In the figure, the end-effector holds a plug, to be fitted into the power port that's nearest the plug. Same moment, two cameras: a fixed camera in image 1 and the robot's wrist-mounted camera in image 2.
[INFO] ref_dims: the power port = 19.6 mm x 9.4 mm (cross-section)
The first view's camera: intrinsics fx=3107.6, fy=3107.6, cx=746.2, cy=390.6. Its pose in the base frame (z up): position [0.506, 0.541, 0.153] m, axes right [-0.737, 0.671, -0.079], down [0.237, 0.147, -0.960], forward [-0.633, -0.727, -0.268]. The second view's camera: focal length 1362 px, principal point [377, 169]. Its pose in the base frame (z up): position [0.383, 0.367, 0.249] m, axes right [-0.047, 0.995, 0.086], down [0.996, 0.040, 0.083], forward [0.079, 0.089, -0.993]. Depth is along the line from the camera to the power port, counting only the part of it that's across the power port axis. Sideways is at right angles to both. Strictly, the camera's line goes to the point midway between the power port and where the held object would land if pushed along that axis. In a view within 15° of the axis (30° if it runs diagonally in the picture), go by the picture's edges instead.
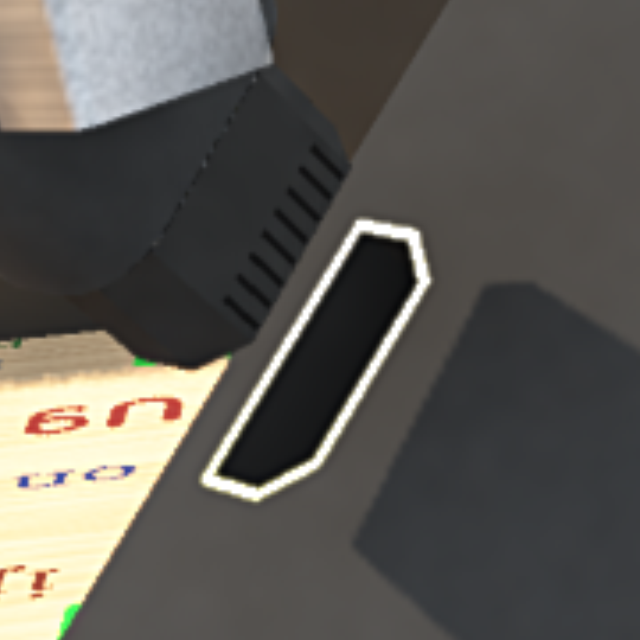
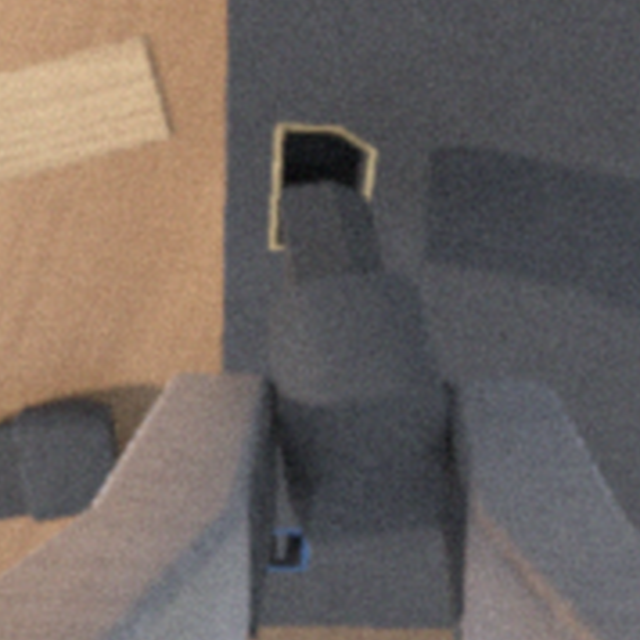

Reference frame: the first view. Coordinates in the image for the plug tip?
[257, 247]

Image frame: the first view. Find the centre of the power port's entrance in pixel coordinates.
[327, 361]

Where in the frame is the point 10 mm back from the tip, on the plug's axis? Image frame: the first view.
[164, 159]

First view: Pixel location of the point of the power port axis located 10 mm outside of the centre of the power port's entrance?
[223, 278]

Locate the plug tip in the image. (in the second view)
[324, 242]

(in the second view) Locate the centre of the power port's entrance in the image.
[321, 191]

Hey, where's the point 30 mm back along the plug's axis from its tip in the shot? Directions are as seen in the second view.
[375, 508]

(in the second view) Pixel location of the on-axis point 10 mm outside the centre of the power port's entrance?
[321, 266]

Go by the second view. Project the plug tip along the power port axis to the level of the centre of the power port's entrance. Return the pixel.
[324, 173]

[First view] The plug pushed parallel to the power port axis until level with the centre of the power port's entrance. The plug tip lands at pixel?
[351, 323]

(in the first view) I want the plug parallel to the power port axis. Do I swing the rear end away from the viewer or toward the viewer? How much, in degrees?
Away, 8°

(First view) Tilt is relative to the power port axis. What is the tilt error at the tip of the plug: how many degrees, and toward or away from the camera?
8° away from the camera

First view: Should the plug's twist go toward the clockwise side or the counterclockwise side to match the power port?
clockwise

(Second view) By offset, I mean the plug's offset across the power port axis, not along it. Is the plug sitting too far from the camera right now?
No

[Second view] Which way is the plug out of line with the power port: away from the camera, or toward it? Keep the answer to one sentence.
It is out of line toward the camera.
